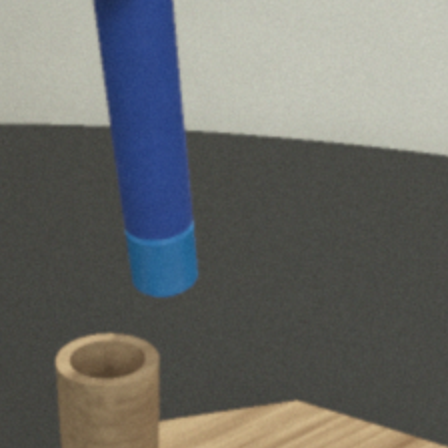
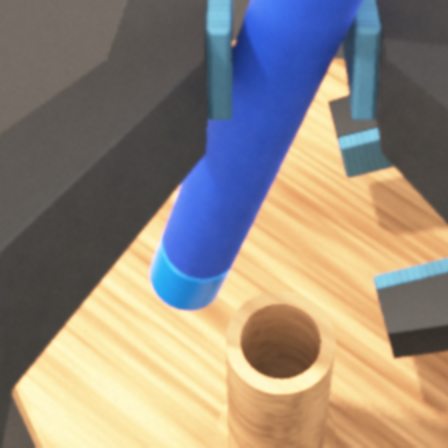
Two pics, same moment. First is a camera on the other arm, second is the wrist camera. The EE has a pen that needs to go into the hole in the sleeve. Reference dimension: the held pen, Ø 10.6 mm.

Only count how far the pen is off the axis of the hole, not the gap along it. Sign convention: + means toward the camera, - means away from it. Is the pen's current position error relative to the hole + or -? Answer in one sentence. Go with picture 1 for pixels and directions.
The error is -.
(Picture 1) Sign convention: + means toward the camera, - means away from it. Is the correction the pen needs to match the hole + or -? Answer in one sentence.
The correction is +.
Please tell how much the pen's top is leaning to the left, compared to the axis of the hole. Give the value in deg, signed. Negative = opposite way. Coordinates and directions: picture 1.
6
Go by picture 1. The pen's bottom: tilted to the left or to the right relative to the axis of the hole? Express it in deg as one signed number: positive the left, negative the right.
-6
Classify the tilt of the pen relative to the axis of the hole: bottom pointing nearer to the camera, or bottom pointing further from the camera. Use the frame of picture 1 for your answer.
further
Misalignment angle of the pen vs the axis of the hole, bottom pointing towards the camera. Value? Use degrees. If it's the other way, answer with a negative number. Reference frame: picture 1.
-12
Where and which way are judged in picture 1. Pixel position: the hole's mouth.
[107, 358]
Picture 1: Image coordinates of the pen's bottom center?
[165, 280]
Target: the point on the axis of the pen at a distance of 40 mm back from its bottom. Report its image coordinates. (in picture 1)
[139, 54]
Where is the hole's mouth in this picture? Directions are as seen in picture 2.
[280, 340]
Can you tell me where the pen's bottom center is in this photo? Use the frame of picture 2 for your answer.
[184, 279]
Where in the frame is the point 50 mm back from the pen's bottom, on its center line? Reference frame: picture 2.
[265, 93]
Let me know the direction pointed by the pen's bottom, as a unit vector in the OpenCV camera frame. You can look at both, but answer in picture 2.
[-0.21, 0.60, 0.77]
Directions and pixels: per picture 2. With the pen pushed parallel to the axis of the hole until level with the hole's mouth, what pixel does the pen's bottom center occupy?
[186, 303]
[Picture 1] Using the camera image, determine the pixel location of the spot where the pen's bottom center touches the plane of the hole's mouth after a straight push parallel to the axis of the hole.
[165, 322]
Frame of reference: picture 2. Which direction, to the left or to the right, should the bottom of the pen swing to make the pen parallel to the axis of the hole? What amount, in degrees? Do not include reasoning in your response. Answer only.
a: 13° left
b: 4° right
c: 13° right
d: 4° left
c
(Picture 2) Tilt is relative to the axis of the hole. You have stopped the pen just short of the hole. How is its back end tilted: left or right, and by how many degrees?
Right, 13°
